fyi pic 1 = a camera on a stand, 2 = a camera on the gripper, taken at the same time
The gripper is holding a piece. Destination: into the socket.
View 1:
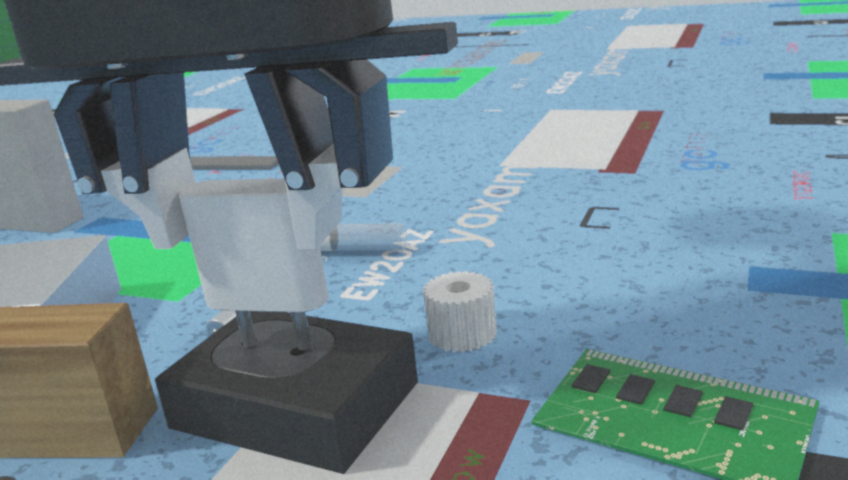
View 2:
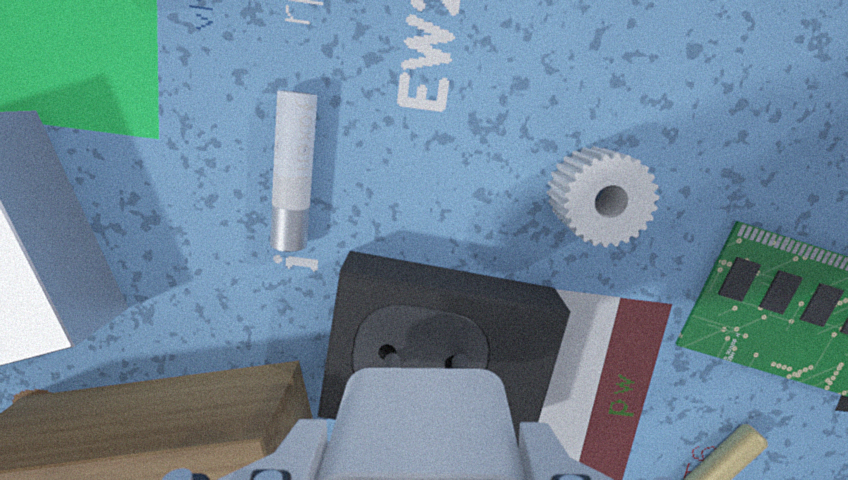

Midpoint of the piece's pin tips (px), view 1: (277, 346)
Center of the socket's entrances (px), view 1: (273, 346)
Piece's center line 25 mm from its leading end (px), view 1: (261, 274)
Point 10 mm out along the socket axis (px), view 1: (267, 318)
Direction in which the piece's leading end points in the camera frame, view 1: [0.12, 0.91, 0.39]
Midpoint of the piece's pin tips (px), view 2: (426, 359)
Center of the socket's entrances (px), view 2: (420, 358)
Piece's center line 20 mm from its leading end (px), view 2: (424, 400)
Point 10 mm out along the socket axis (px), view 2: (420, 377)
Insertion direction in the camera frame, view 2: [0.00, -0.27, 0.96]
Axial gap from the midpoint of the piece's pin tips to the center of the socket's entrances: 0.4 mm
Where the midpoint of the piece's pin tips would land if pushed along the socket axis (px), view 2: (426, 359)
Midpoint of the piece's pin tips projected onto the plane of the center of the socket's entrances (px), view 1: (277, 347)
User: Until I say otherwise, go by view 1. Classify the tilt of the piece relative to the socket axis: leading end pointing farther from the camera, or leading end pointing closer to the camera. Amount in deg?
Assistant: 0.7 degrees closer
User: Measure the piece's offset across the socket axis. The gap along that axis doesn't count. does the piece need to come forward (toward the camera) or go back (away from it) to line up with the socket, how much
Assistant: back, 1.1 mm
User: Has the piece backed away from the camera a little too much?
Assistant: No
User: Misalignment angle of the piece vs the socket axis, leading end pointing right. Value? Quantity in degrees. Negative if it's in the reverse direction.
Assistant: 0.9
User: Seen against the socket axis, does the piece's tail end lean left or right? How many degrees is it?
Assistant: 0.9 degrees left
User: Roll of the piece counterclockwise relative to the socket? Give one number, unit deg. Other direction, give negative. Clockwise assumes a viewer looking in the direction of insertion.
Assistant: 10.8
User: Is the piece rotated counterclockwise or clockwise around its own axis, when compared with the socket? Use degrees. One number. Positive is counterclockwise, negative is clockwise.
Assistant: 10.8
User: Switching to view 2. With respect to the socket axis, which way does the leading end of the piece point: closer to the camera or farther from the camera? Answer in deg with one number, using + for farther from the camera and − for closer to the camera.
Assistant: 0.2
